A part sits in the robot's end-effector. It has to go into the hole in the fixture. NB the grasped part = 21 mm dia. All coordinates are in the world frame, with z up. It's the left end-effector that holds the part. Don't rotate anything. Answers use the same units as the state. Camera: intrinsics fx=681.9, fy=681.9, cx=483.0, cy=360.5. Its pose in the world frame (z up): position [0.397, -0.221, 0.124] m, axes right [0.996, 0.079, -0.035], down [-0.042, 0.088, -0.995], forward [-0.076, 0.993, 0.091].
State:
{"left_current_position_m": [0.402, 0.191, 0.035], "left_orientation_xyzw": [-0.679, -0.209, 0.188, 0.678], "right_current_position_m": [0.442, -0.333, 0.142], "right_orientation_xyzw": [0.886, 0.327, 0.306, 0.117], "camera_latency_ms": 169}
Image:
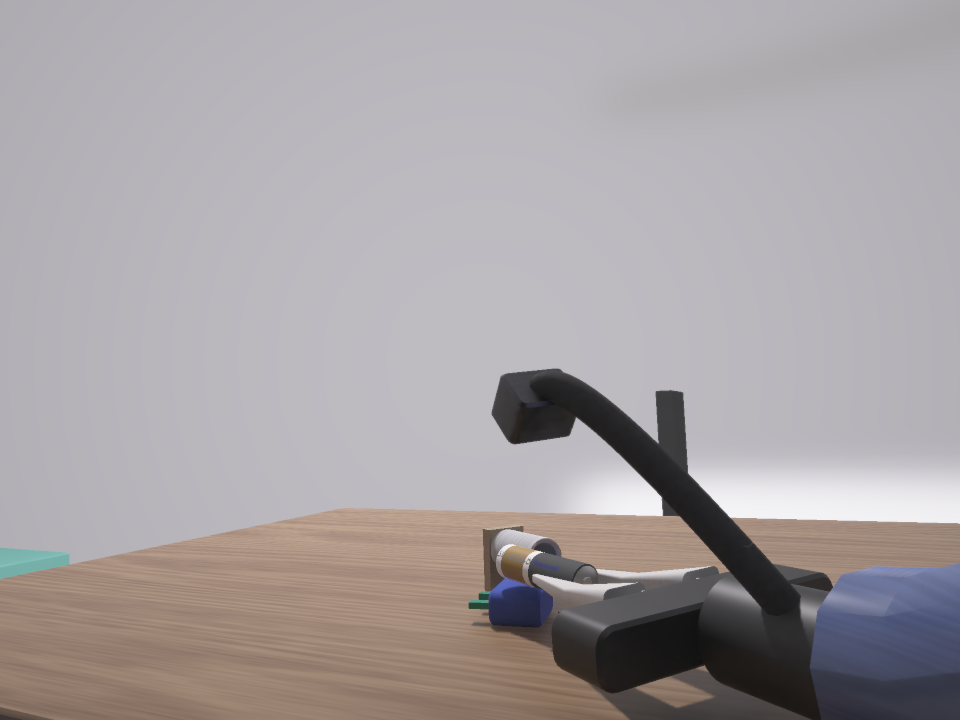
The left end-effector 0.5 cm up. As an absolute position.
[0.402, 0.191, 0.040]

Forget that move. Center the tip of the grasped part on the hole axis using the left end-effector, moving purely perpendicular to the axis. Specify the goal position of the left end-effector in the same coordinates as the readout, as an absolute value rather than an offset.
[0.436, 0.214, 0.028]

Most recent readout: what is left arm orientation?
[-0.679, -0.209, 0.188, 0.678]
